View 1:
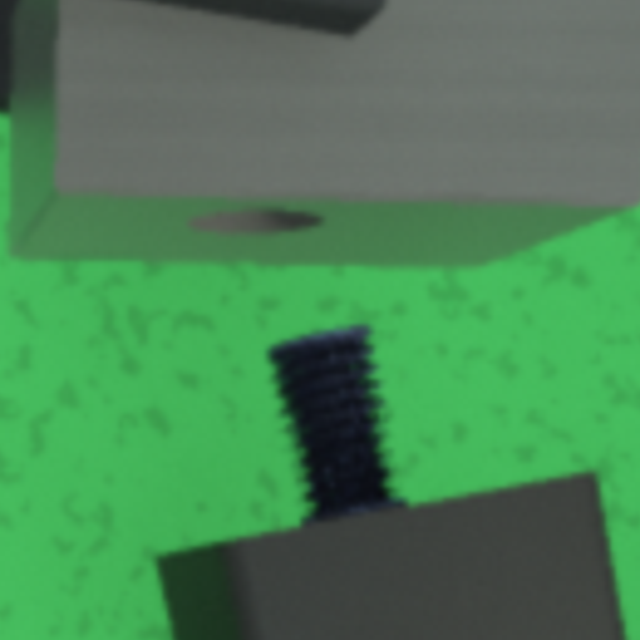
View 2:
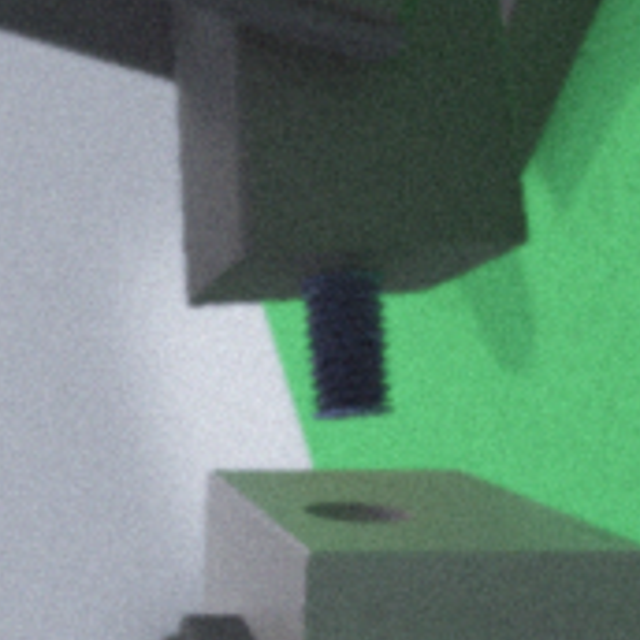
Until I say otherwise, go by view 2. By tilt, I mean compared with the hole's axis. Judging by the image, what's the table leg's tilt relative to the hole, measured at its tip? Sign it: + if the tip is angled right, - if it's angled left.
7°

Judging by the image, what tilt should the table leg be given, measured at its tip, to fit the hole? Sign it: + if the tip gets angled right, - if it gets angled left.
-7°

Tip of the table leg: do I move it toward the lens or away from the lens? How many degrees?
Away from the lens, 10°

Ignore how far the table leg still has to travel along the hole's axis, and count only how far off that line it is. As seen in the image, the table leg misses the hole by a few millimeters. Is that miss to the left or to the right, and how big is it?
To the left, 1 mm

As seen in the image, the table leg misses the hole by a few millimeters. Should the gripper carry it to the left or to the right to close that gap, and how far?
To the right, 1 mm

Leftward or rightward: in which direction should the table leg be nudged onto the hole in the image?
Rightward

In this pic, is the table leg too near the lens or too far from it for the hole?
Too far

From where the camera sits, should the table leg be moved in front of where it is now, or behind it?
in front
